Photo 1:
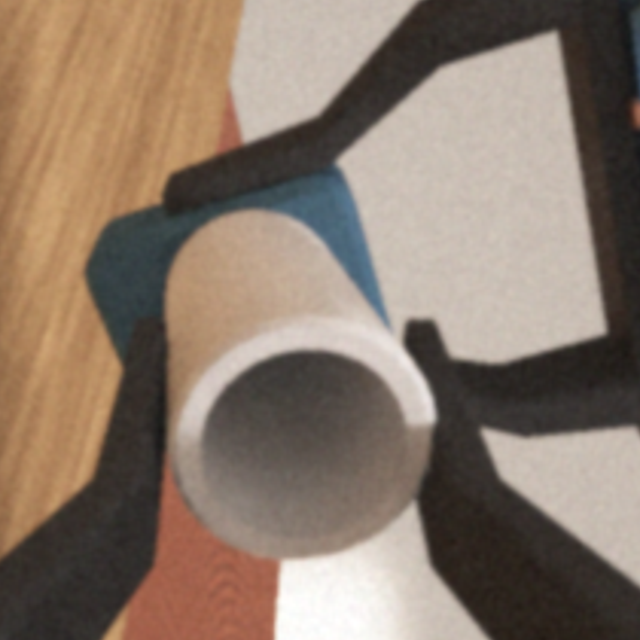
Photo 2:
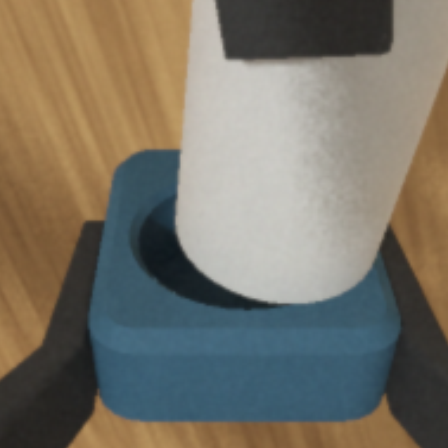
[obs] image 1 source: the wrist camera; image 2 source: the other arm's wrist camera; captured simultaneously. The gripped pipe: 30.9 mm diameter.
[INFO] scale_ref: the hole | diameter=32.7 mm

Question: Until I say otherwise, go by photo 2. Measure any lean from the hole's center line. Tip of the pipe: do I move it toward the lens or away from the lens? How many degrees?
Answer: Toward the lens, 6°

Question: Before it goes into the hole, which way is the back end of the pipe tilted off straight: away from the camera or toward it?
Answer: The back end is tilted 6° toward the camera.

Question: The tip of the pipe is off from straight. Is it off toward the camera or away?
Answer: away

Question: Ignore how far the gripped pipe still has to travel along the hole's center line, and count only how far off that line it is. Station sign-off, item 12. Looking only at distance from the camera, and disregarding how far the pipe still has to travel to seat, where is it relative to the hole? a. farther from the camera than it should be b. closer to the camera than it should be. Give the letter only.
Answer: b

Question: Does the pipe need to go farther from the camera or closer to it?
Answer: Farther from the camera, by 1.1 mm.

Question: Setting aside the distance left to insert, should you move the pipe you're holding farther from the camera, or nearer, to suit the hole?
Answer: Farther

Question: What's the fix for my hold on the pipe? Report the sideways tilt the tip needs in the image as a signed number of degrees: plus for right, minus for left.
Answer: 5°

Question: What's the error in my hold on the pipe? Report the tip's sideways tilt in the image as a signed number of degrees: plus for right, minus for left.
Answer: -5°

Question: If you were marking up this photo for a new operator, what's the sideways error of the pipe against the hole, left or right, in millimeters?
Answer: Right, 5.3 mm

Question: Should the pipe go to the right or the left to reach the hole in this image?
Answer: The left

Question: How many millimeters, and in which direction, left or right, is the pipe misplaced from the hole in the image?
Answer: 5.3 mm, right
